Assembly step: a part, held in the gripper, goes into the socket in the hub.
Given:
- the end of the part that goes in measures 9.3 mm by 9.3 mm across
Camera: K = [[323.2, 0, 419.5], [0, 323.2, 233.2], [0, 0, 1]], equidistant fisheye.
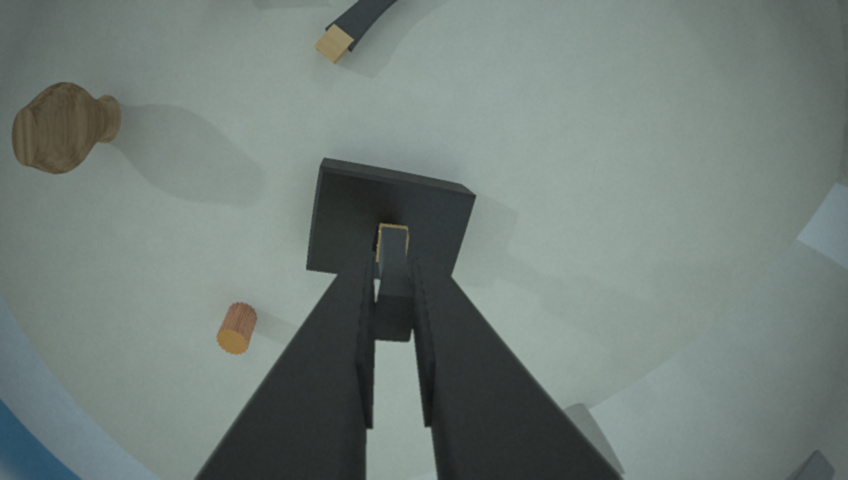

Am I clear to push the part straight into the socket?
No. Tilt the part's rear end 6 degrees right and 3 degrees away from the camera, pivoting on its leading end. Twist it 5 degrees clockwise, as seen from its rear end. Move the part 1.6 mm left and 3.1 mm away from the camera. Then guide it straight in.
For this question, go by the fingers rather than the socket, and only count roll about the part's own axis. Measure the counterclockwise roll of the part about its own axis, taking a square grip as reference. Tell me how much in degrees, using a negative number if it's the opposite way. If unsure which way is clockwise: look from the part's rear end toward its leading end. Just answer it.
-8
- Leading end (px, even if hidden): (392, 237)
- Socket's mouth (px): (388, 240)
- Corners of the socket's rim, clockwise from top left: (376, 224), (405, 229), (399, 255), (371, 251)
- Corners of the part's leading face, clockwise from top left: (380, 223), (406, 226), (403, 250), (378, 247)
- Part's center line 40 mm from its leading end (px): (393, 302)
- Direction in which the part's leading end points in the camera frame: [-0.09, -0.37, 0.92]
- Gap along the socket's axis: 4.8 mm
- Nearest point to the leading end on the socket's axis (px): (389, 246)
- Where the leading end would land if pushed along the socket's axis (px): (390, 231)
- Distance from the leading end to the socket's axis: 3.5 mm
